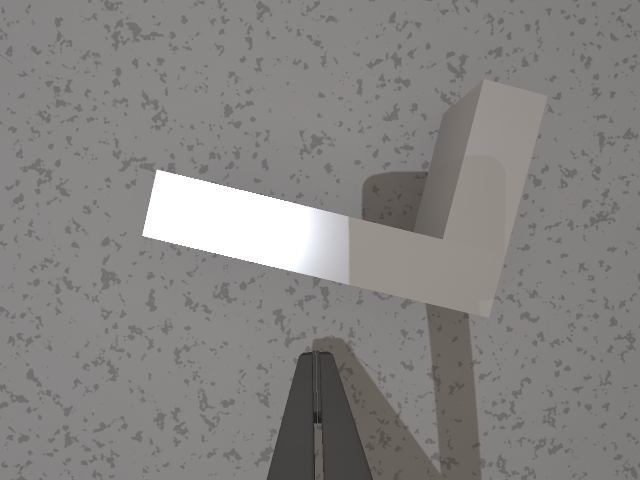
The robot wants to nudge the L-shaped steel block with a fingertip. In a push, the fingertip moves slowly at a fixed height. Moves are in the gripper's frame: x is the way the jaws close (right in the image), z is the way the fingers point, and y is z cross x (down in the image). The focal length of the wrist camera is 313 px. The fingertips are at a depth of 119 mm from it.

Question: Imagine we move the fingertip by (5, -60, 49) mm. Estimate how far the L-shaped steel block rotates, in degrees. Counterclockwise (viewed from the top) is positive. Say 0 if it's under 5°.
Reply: -35
